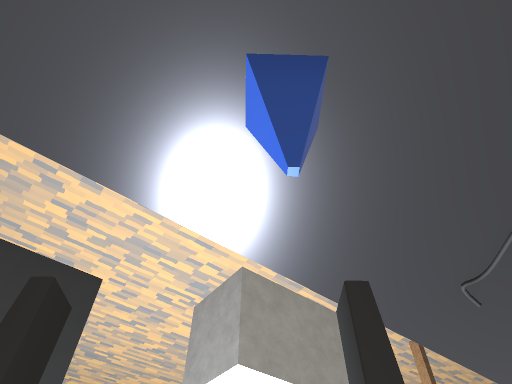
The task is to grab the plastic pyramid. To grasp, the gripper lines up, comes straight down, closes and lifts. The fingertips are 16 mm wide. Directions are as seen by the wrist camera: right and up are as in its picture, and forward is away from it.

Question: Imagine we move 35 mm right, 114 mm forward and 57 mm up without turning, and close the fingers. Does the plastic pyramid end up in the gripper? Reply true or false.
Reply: true

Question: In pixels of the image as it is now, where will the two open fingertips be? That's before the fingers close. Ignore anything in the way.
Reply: [222, 144] and [355, 146]

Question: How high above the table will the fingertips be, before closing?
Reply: 65 mm

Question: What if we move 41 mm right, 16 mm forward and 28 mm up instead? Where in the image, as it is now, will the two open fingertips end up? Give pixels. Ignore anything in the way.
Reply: [212, 195] and [452, 198]

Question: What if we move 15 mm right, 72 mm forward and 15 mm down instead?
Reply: [172, 282] and [336, 285]

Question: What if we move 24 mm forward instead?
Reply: [99, 274] and [324, 277]

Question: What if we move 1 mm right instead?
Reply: [66, 293] and [342, 297]

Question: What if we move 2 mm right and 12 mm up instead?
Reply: [69, 252] and [345, 255]

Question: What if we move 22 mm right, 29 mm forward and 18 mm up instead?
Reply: [164, 221] and [381, 224]
